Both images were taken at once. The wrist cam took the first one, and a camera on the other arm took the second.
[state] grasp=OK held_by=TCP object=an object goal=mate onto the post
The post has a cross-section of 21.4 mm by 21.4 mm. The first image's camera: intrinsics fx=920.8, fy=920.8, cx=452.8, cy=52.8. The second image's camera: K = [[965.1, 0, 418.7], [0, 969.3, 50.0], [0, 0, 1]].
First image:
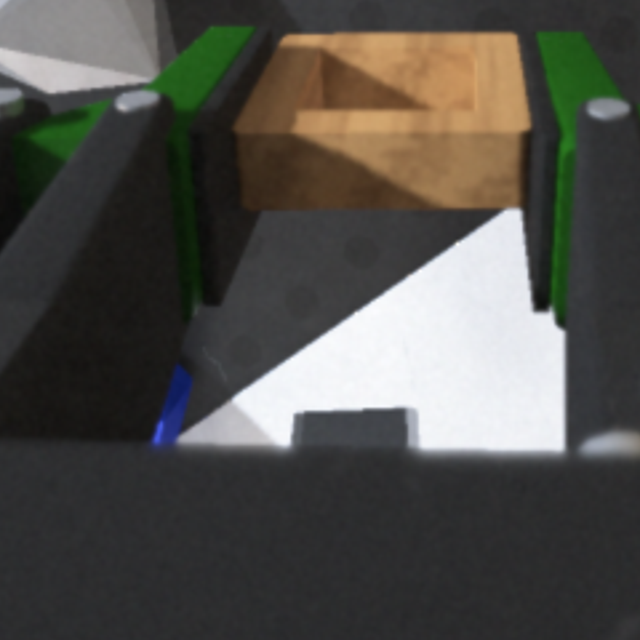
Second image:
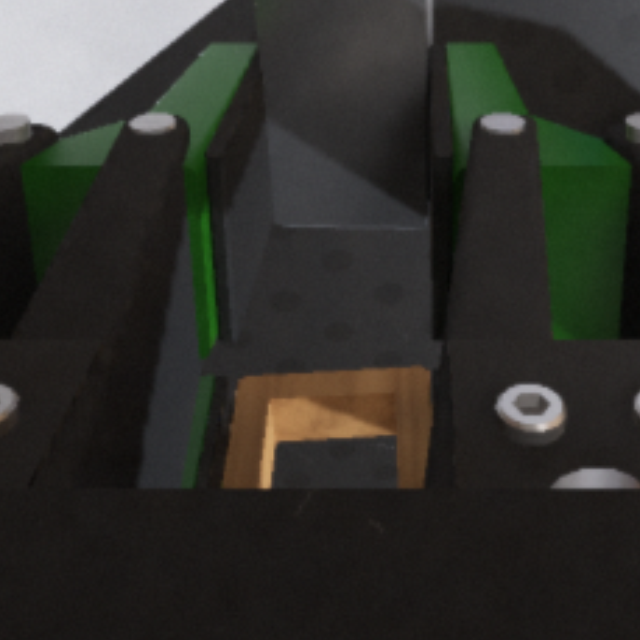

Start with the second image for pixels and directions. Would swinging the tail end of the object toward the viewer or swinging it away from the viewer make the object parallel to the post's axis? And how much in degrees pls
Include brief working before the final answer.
Leading end at (330, 446)
10 mm back along its center line: (334, 486)
If it were straight, that would be at (332, 485)
The difference has a component of 1.0 px toward the viewer
At about 4.7 px/mm, that's 1.0 / 4.7 = 0.2 mm
Its tail end leans asin(0.2 / 10) = 1° that way, so its leading end points away from the viewer
So: 1 deg away
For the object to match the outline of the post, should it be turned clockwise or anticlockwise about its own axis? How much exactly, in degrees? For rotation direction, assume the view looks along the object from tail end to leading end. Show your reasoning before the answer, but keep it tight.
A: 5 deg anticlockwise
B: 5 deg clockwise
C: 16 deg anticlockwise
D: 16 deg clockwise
Across its leading end, its midline runs from (225, 452) to (433, 439)
Matched to the post, that would run from (227, 444) to (433, 447)
So it's rolled about 5° clockwise
So: A
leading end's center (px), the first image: (394, 146)
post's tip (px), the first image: (354, 446)
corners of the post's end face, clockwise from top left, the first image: (304, 411), (406, 406), (409, 484), (295, 490)
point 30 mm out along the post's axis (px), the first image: (349, 286)
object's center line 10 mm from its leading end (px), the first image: (391, 81)
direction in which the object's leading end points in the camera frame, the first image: [0.01, 0.94, 0.35]
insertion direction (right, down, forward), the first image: [-0.01, 0.94, 0.33]
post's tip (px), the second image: (358, 193)
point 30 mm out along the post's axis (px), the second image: (365, 344)
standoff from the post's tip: 53.3 mm
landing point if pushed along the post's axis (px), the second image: (313, 193)
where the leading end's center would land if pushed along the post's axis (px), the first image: (397, 445)
